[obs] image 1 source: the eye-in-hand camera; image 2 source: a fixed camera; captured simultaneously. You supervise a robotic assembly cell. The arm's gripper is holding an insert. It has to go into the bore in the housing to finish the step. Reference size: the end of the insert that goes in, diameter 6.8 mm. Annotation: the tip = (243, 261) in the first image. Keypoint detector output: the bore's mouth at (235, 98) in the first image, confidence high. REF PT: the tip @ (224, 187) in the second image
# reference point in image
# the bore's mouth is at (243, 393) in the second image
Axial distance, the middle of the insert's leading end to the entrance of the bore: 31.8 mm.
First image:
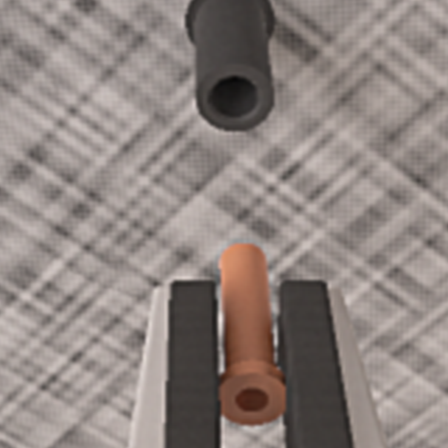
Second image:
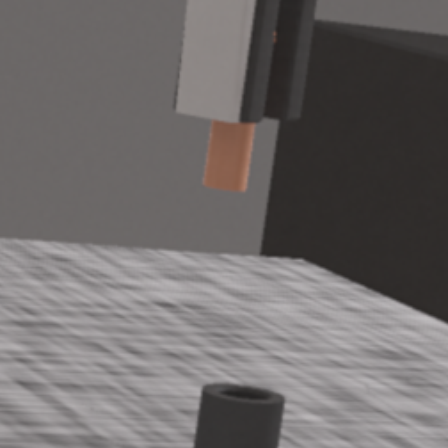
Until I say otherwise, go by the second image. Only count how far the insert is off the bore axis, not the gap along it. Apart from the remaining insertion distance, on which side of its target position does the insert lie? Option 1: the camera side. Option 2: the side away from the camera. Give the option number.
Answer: 2

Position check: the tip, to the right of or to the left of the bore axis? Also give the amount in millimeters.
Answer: 8 mm left

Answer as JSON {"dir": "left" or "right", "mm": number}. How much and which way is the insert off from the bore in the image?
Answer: {"dir": "left", "mm": 8}
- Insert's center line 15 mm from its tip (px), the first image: (248, 336)
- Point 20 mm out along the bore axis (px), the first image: (239, 167)
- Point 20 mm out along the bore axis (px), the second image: (261, 269)
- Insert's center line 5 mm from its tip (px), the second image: (228, 156)
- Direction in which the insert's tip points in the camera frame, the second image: [-0.15, 0.98, 0.10]
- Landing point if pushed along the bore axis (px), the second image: (196, 382)
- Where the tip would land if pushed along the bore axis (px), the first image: (236, 139)

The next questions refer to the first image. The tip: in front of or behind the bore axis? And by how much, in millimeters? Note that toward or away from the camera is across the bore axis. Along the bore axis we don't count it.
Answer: 8 mm behind

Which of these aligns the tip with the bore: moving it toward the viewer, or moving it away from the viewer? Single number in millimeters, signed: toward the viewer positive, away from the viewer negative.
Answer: 8
